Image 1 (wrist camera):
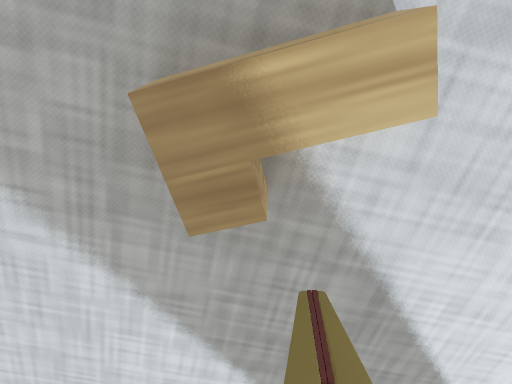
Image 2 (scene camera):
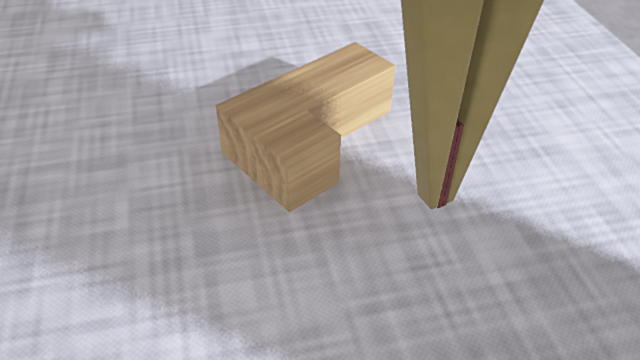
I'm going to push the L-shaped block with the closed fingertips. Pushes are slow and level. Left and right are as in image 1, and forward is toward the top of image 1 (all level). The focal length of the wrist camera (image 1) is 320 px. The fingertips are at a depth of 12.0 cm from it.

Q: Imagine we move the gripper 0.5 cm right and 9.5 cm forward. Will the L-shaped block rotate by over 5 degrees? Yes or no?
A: Yes

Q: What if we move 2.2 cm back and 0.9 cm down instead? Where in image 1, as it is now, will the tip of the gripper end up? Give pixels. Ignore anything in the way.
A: [304, 319]

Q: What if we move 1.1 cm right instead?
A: [340, 297]

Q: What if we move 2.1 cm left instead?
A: [255, 296]

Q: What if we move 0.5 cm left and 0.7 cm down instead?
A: [295, 283]

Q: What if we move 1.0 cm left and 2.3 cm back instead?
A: [281, 339]

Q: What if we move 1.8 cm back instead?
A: [307, 331]
